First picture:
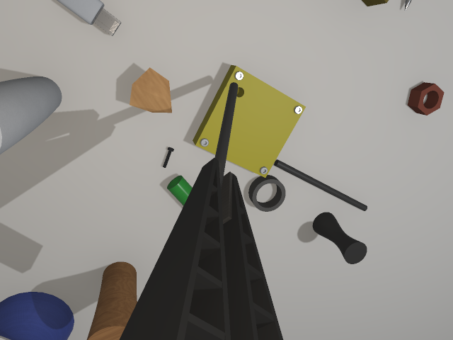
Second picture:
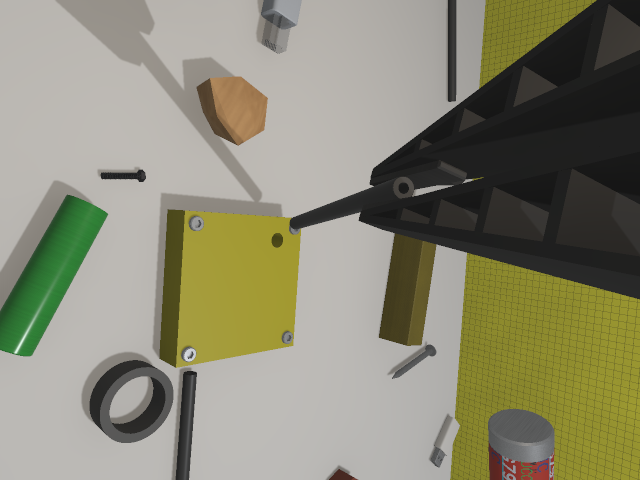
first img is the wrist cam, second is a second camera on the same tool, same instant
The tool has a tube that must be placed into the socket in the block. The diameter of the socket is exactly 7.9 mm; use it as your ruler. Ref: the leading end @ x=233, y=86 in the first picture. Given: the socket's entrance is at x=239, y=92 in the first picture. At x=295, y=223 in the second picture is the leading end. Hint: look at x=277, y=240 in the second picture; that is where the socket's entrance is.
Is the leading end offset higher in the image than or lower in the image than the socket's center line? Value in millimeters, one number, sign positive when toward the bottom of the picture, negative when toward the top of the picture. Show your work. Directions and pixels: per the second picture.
Leading end at x=295, y=223, socket at x=277, y=240
Gap along the axis ≈ 11.6 mm
Pushed straight in, it lands at x=280, y=221
Its miss has a component of 18.7 px toward the top of the picture
Scale that way ≈ 1.92 px/mm
Offset = 18.7 / 1.92 = 9.7 mm
Final answer: -9.7
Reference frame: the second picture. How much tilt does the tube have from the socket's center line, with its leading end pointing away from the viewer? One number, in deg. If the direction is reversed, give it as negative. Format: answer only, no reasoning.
+29
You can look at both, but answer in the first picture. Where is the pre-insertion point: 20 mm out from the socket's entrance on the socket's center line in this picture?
x=246, y=95
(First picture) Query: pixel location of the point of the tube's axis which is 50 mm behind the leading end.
x=227, y=122
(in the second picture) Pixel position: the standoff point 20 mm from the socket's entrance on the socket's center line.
x=303, y=243
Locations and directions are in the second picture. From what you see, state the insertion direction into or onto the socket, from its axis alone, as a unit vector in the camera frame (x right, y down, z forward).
[-0.70, -0.08, 0.71]
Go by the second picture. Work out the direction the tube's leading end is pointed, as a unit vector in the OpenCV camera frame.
[-0.29, 0.04, 0.96]
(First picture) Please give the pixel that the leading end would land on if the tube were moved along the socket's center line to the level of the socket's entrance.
x=230, y=84
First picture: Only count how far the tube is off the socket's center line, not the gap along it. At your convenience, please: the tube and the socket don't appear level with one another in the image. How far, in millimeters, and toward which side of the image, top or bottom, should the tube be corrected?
Toward the bottom, 2.6 mm
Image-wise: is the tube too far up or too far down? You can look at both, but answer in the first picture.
Too far up
